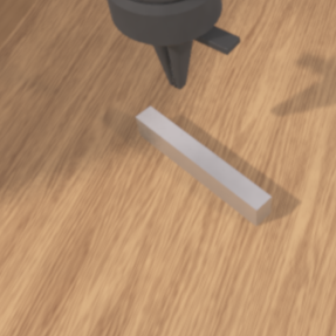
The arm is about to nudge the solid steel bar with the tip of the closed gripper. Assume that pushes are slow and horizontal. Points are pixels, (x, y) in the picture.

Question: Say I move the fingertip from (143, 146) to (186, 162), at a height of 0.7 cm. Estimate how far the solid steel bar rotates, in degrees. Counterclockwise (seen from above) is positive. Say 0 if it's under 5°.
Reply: -10
